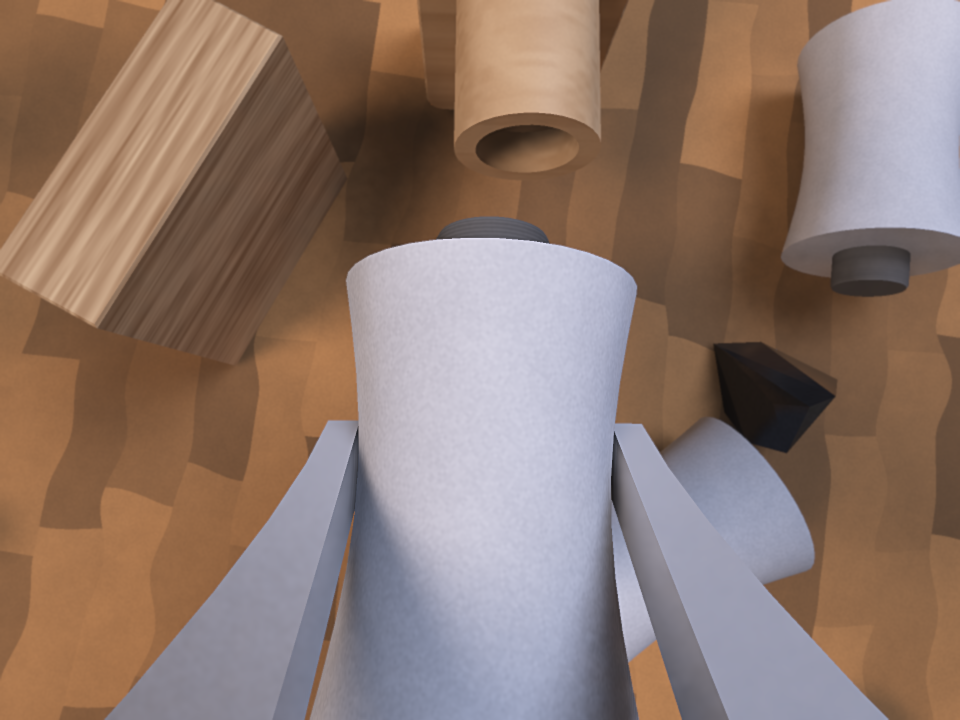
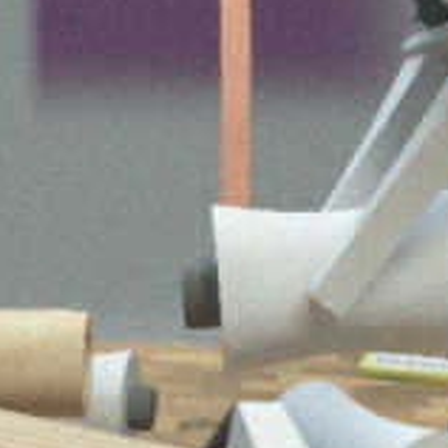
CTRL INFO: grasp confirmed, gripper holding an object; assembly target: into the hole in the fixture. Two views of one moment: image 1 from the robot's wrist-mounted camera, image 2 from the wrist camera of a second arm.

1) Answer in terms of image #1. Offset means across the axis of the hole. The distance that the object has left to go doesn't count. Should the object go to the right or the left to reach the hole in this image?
The right

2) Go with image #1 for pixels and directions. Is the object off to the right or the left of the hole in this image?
The left

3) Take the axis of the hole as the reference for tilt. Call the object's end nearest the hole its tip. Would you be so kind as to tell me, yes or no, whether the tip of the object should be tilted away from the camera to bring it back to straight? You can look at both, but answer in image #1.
No

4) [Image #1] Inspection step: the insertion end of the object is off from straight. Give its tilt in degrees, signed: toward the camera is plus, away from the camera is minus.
-6°

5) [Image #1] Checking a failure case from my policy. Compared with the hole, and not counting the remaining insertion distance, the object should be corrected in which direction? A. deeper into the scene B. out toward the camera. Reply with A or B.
A

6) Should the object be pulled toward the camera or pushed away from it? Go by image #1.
pushed

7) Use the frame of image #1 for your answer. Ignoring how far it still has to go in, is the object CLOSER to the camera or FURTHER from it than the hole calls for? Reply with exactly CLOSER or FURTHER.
CLOSER
